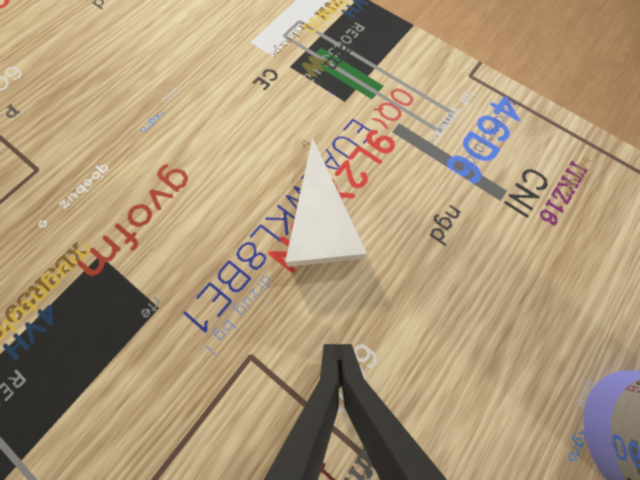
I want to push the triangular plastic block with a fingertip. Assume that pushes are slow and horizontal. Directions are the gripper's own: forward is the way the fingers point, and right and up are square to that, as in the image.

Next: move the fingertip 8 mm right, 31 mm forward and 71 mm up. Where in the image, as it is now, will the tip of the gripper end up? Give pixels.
(348, 221)

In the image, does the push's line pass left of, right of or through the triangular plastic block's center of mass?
Right of it

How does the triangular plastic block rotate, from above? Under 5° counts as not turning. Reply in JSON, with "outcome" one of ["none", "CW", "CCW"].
{"outcome": "CCW"}

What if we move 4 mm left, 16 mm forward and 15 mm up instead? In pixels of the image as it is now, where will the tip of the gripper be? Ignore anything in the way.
(329, 318)

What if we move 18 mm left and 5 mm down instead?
(303, 366)
